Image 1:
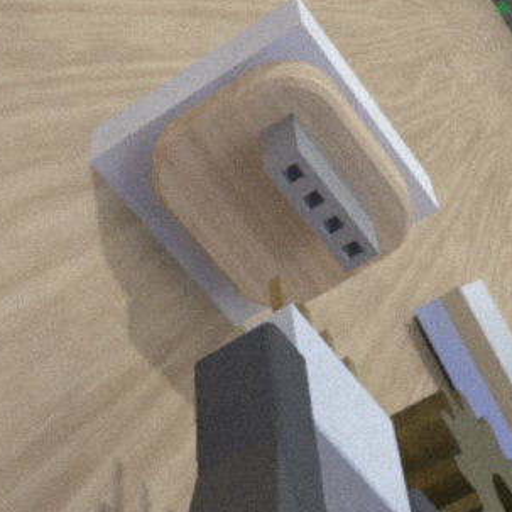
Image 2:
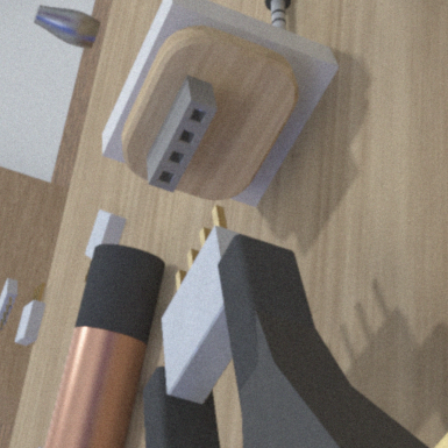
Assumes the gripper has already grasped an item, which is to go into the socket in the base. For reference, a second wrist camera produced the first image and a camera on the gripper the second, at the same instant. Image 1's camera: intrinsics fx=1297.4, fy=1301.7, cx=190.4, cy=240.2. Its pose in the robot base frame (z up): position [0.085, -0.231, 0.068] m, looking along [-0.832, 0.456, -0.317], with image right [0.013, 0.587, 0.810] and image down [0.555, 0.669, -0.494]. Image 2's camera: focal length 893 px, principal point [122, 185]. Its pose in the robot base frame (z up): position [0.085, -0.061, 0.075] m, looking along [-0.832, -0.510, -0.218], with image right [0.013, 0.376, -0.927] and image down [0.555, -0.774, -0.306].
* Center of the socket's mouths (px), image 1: [323, 213]
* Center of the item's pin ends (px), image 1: [312, 322]
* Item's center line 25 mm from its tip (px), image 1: [334, 468]
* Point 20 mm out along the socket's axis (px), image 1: [338, 300]
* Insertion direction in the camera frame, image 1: [-0.01, -0.55, 0.83]
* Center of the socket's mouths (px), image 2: [181, 148]
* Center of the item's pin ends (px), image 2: [198, 242]
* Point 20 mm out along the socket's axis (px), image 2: [189, 206]
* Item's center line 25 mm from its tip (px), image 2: [212, 341]
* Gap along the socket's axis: 26 mm
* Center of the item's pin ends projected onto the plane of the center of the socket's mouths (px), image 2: [188, 163]
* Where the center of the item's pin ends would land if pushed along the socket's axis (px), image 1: [295, 208]
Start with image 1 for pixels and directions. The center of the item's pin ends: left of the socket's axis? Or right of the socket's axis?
Left
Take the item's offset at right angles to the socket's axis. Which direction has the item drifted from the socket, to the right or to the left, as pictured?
It has drifted to the left.
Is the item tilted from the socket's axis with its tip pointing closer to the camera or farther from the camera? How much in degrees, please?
0°
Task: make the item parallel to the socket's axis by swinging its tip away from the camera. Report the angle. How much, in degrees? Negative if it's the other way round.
0
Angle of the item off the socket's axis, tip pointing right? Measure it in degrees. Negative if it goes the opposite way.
0
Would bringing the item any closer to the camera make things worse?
Yes
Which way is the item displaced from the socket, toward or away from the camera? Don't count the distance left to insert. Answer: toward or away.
toward
